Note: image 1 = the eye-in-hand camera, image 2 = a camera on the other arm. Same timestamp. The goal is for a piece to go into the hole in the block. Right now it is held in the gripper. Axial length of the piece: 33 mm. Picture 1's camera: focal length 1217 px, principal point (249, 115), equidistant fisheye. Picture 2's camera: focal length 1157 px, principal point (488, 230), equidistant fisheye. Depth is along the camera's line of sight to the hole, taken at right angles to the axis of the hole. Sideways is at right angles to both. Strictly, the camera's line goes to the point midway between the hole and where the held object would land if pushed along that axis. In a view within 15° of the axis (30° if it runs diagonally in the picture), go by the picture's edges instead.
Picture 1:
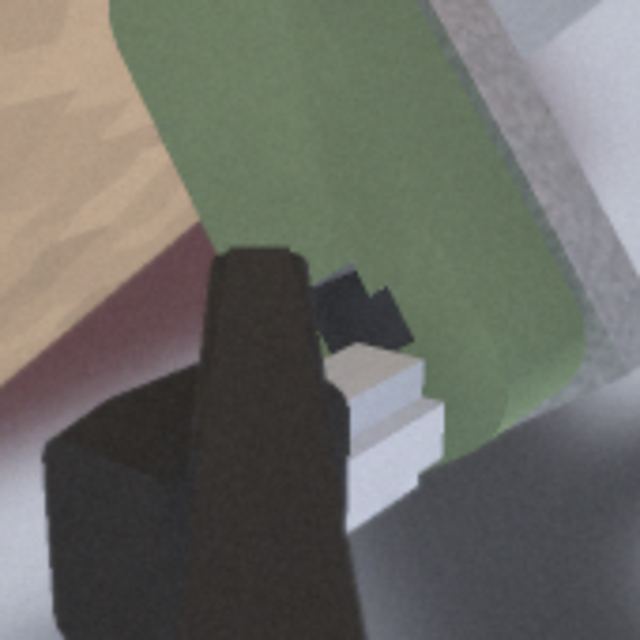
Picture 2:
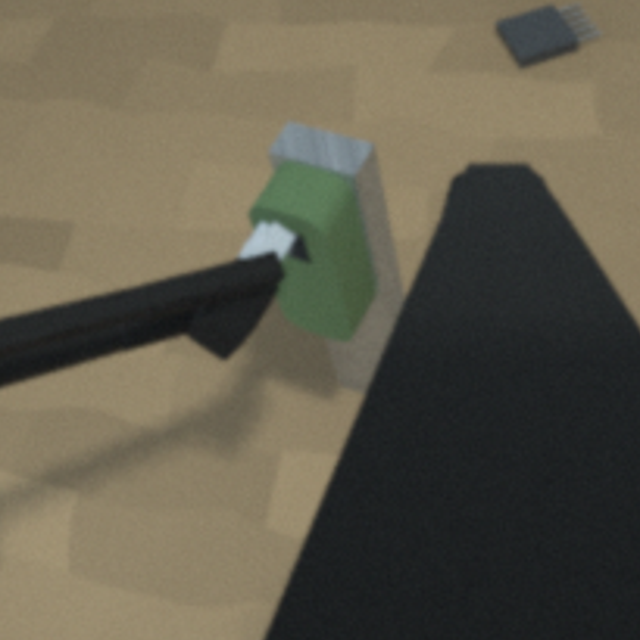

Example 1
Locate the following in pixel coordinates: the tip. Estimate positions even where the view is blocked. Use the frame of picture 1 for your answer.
(389, 414)
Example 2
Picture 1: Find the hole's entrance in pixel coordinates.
(355, 337)
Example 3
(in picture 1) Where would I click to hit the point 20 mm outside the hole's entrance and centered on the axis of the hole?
(205, 406)
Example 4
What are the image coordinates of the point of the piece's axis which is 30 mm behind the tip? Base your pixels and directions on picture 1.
(142, 551)
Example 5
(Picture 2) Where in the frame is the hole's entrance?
(295, 246)
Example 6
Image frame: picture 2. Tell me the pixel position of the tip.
(277, 236)
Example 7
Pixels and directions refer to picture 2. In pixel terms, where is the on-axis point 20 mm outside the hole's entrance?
(259, 306)
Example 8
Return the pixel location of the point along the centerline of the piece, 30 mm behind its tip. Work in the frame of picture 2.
(219, 329)
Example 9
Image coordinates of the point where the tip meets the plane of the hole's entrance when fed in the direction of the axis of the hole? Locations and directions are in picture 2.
(283, 227)
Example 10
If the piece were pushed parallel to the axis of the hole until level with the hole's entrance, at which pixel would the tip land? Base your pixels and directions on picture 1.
(409, 402)
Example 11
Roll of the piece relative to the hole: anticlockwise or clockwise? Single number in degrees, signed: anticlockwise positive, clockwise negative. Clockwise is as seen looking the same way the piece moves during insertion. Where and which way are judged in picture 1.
-35
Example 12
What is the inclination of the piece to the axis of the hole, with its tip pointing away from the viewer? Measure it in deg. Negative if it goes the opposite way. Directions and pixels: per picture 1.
0
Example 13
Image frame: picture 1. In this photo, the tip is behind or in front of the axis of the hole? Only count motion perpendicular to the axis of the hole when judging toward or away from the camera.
in front
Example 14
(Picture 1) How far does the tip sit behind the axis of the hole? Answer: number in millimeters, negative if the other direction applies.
-2.0
